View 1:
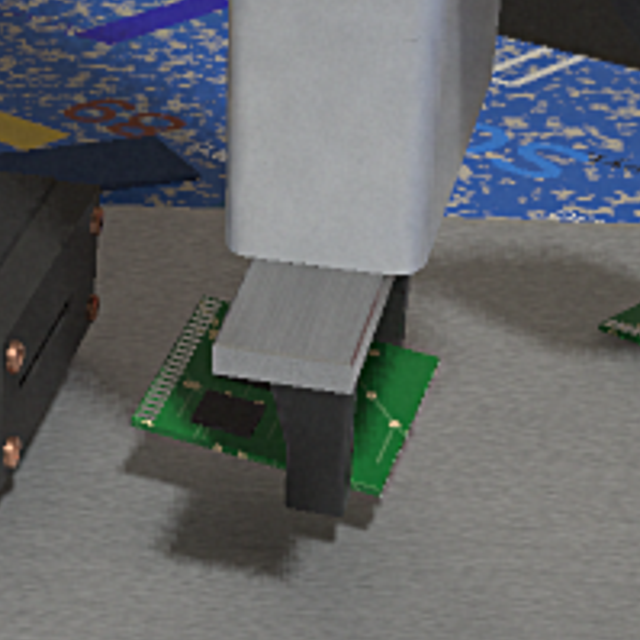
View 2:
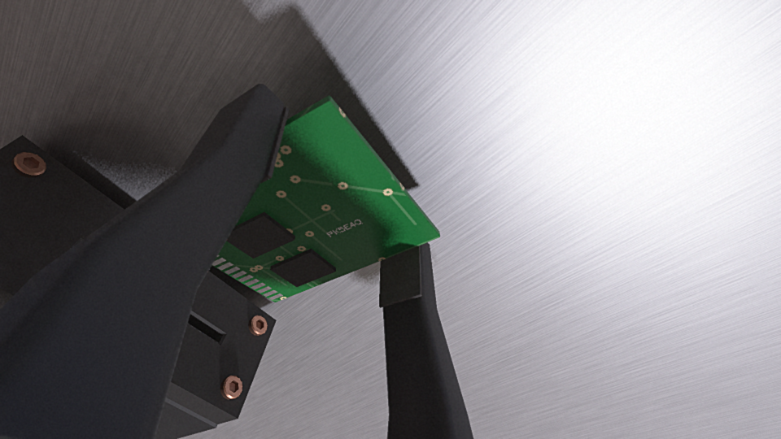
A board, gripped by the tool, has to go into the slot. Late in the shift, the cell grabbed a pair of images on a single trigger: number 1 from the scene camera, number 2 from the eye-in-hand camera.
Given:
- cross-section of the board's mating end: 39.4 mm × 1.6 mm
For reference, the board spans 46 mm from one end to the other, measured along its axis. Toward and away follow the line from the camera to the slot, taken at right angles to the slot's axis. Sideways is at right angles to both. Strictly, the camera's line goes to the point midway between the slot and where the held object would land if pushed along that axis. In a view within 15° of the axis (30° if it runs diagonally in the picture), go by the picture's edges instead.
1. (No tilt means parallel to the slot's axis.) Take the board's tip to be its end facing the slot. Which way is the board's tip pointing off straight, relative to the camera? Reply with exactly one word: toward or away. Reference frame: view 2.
toward

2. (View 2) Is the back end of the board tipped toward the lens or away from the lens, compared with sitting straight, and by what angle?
Away from the lens, 8°

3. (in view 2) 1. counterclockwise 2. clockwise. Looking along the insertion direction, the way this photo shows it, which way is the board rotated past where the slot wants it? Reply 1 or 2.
1

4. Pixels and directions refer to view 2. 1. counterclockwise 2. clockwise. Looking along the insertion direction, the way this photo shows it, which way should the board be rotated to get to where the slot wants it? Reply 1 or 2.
2

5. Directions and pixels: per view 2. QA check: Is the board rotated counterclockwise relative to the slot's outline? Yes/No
Yes
